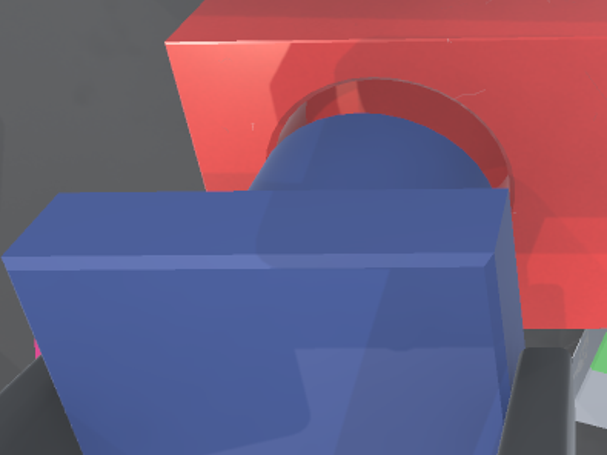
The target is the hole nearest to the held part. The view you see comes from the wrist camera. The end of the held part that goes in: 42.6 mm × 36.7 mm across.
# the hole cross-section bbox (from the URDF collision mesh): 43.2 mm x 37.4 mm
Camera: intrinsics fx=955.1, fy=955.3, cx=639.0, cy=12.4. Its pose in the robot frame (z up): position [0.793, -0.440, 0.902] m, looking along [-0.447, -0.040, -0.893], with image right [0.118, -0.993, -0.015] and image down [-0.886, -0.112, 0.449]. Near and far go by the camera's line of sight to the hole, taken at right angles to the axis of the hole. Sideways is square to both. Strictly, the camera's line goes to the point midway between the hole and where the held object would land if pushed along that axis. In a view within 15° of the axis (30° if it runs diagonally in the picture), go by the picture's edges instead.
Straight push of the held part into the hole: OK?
Yes. It's lined up and straight, so slide it straight in.

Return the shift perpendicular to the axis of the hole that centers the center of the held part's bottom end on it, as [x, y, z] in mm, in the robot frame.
[0.2, 0.0, 0.0]

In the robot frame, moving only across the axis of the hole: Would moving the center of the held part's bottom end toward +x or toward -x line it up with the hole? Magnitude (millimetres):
+x, 0.2 mm

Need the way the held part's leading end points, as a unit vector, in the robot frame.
[0.00, 0.00, -1.00]

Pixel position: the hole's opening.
[390, 184]

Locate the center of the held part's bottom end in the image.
[380, 212]

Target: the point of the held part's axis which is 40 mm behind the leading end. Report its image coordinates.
[290, 434]

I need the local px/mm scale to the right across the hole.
6.4

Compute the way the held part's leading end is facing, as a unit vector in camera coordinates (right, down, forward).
[0.01, -0.45, 0.89]

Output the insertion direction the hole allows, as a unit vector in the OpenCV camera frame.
[0.01, -0.45, 0.89]

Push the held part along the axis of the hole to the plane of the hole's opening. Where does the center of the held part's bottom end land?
[391, 185]

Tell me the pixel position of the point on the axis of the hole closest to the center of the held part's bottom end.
[379, 211]
